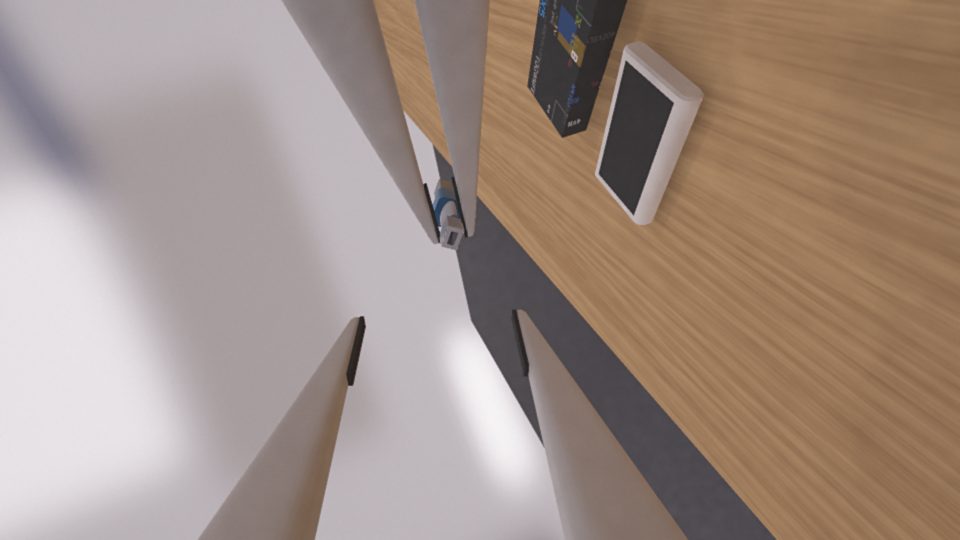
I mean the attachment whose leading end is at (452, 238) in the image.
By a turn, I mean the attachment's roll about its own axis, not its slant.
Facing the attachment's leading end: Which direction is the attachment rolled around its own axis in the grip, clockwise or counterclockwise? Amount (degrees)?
Clockwise, 31°
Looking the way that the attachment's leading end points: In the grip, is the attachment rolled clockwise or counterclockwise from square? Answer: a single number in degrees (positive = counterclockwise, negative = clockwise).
+31
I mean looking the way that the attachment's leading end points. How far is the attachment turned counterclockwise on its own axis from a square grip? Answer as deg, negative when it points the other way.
+31
